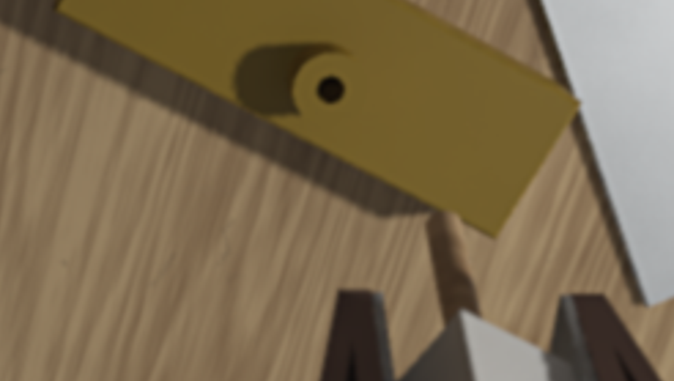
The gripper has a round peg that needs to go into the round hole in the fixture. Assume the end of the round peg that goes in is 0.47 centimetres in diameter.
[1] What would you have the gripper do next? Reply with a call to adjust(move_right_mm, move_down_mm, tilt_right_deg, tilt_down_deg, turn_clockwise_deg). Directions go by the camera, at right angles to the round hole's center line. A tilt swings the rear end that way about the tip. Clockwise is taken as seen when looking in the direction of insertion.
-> adjust(-1.0, 3.5, 5, -16, 0)

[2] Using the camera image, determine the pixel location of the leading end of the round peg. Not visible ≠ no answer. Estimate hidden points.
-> [442, 225]

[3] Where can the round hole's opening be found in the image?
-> [330, 90]

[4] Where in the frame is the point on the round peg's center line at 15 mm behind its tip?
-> [457, 296]

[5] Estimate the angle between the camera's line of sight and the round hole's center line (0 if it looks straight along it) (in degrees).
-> 16.4°

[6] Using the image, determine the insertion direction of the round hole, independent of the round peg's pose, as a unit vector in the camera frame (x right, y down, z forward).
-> [-0.06, -0.32, 0.95]

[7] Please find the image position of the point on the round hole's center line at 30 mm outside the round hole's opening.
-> [357, 131]

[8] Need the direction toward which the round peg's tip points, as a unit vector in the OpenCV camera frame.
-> [0.02, -0.57, 0.82]

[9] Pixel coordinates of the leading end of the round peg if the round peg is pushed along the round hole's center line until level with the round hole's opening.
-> [336, 72]

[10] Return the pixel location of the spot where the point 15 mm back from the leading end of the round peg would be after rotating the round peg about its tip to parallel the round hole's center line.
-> [470, 266]
